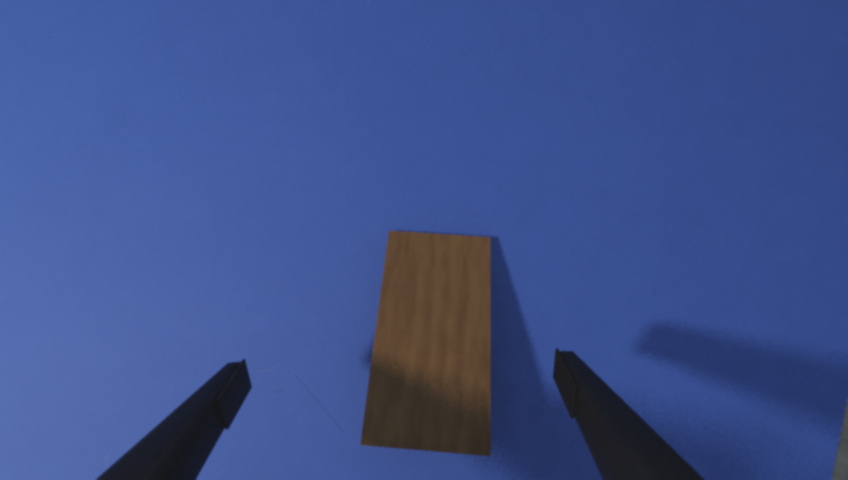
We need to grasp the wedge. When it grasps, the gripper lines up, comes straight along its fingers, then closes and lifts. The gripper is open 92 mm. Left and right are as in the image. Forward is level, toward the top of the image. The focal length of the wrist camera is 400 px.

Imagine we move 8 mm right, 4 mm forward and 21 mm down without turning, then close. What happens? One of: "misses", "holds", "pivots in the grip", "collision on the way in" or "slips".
holds
